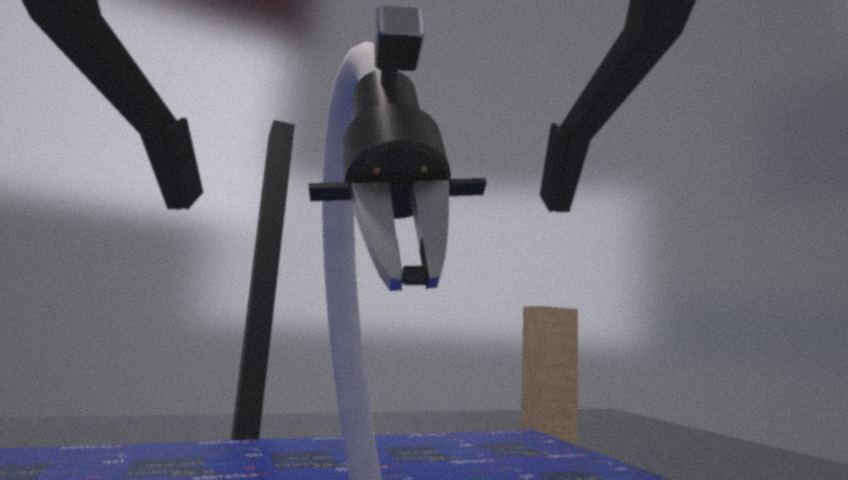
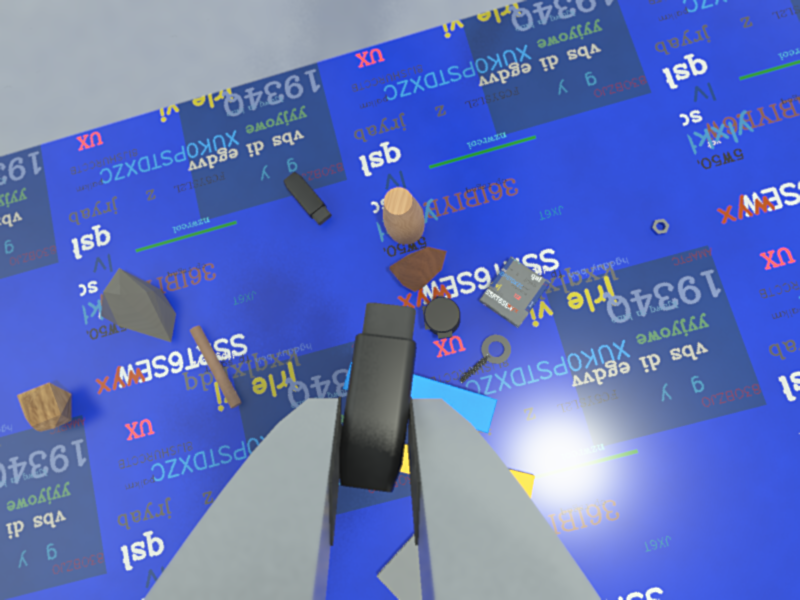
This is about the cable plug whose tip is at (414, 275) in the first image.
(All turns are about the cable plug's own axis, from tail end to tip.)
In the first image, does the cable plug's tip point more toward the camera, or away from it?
toward
